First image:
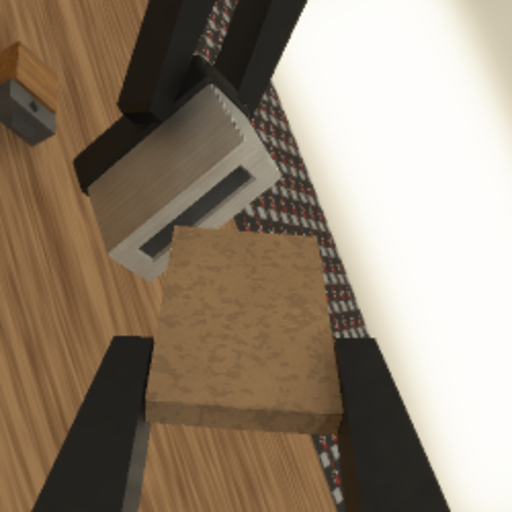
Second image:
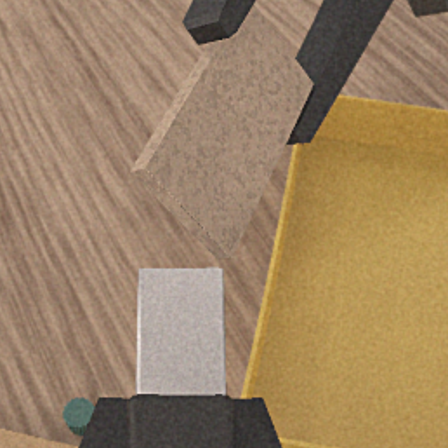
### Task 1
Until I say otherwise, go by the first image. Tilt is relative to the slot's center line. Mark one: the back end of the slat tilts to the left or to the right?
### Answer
left

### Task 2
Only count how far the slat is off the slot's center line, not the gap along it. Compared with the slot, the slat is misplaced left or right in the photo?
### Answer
Right

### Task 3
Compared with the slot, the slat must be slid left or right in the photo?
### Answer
Left

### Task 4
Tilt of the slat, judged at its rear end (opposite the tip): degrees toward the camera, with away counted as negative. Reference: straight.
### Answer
22°

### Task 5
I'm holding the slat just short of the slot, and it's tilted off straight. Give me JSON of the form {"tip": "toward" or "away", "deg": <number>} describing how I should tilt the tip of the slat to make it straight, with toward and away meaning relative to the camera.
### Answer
{"tip": "toward", "deg": 22}

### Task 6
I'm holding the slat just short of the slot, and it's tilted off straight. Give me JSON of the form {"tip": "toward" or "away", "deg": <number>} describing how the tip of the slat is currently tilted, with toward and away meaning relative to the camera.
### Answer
{"tip": "away", "deg": 22}

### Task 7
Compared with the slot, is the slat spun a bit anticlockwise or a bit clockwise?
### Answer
clockwise

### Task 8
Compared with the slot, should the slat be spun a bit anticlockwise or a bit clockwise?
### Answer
anticlockwise

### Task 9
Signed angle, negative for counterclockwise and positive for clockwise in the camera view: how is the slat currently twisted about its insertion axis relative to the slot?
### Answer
44°

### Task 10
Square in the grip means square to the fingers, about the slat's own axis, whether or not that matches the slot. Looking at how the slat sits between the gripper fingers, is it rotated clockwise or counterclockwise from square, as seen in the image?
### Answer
Clockwise

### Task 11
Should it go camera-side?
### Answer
No.
